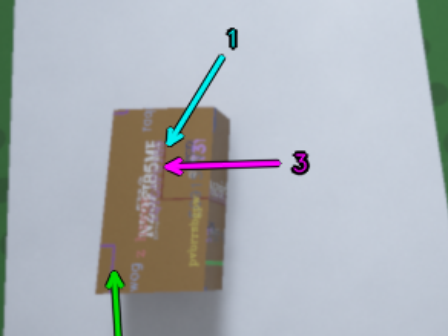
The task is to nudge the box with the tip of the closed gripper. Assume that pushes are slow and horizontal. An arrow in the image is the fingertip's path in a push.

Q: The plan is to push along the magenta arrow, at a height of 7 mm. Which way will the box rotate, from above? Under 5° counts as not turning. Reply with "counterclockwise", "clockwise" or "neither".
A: counterclockwise
